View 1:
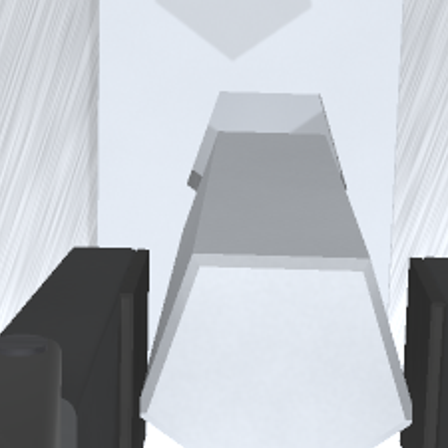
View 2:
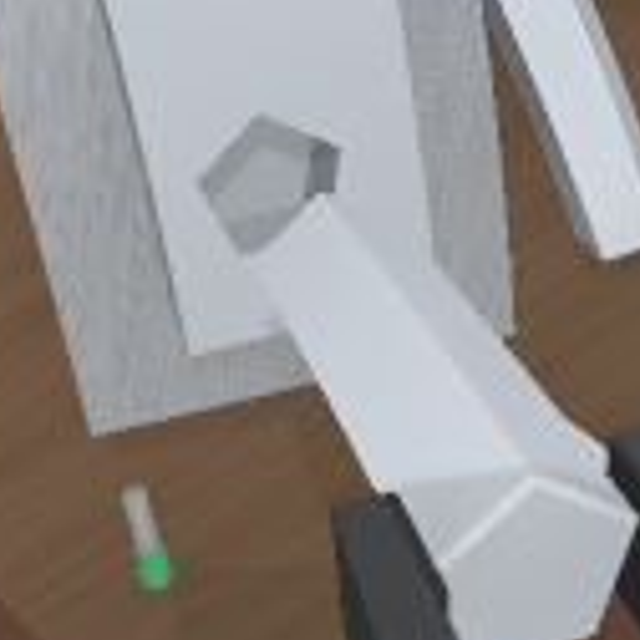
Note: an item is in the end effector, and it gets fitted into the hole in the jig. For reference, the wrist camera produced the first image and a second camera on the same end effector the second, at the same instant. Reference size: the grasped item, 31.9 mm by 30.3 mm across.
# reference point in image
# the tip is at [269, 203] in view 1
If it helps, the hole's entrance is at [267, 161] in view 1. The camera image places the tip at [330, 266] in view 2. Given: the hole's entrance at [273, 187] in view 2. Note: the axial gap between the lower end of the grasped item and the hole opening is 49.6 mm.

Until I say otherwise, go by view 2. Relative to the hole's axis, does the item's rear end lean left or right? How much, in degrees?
0°
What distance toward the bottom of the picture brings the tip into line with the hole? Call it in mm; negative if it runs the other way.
0
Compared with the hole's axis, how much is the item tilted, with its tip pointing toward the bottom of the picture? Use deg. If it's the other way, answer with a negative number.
0
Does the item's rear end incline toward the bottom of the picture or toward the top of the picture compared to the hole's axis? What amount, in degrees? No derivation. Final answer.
0°
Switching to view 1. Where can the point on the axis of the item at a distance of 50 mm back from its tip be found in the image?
[272, 264]
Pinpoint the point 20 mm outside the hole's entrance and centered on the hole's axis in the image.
[268, 175]
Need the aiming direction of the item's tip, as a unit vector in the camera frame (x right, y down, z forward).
[-0.01, -0.18, 0.98]
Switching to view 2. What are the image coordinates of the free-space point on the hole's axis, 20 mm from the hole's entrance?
[294, 216]
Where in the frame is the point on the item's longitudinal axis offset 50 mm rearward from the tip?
[410, 383]
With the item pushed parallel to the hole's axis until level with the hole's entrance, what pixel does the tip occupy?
[273, 186]
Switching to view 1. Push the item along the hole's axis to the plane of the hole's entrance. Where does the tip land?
[267, 162]
